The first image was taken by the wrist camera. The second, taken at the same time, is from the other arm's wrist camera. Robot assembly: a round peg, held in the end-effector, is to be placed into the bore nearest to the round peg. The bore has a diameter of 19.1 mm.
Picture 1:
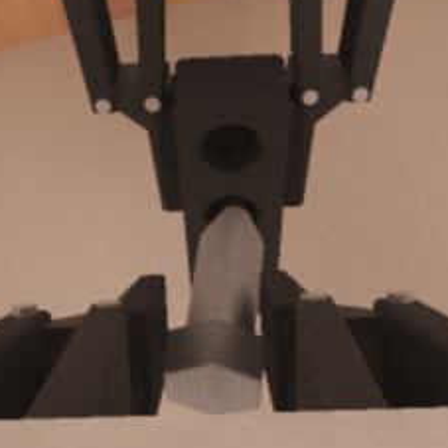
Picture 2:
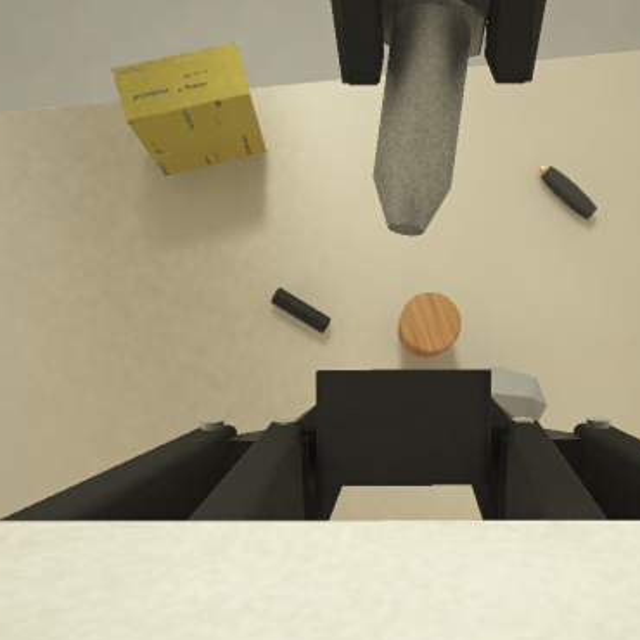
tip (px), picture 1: (235, 216)
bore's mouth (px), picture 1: (231, 151)
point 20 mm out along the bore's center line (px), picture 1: (234, 198)
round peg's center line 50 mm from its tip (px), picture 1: (214, 376)
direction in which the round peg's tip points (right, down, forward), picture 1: [0.13, -0.80, 0.59]
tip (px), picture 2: (405, 229)
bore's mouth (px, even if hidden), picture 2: (406, 374)
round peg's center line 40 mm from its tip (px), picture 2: (430, 41)
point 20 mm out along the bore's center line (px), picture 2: (405, 282)
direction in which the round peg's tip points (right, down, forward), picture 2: [-0.13, 0.99, 0.02]
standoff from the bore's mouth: 30.5 mm
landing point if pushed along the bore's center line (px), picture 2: (406, 373)
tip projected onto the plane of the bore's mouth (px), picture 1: (231, 143)
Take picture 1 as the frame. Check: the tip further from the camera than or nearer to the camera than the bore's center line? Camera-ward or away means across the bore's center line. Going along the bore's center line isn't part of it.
nearer
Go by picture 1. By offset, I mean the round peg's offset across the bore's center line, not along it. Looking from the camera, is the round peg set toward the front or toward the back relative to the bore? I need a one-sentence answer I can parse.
It is set toward the front.
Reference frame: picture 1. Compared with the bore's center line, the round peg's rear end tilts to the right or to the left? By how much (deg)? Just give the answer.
left, 8 deg
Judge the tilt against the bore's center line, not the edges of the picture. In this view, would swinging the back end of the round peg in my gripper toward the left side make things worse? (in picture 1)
Yes
